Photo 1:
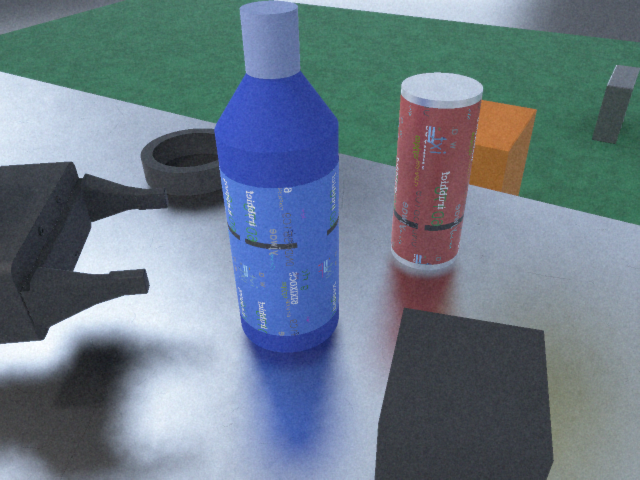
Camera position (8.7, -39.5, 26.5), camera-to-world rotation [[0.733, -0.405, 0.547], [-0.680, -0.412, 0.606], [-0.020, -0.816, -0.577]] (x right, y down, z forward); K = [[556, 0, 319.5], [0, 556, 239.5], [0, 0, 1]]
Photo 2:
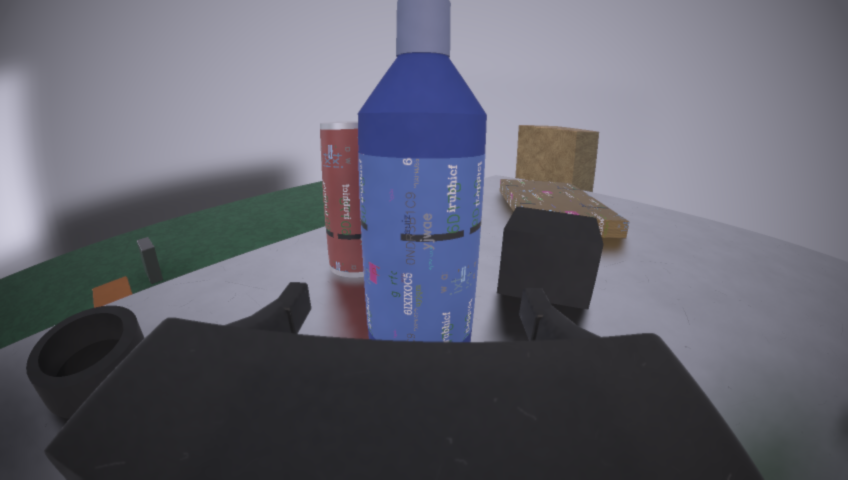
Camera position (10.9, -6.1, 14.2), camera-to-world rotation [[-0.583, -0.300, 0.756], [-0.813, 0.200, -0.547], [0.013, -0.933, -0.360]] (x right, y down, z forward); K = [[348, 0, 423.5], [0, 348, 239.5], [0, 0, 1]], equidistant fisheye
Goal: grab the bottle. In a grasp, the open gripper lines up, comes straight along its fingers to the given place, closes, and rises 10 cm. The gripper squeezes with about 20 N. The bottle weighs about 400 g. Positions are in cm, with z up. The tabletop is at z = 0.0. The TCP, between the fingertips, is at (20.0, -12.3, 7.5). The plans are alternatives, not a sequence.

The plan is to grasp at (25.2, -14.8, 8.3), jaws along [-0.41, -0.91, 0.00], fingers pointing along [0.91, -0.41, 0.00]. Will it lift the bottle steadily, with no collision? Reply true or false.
false

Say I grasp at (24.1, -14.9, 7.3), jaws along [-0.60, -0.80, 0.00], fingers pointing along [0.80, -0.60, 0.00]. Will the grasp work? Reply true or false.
false

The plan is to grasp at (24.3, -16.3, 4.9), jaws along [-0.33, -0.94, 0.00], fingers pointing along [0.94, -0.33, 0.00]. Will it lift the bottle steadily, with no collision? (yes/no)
no

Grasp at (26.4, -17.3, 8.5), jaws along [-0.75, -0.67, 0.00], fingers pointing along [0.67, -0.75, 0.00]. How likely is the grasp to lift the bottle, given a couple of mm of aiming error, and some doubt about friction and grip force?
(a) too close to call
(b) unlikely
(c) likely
c

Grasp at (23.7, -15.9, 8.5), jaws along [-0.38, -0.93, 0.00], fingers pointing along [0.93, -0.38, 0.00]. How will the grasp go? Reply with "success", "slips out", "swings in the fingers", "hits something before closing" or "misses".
slips out

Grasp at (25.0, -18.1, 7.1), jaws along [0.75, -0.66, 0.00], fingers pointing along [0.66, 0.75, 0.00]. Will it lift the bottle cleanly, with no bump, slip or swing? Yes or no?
No
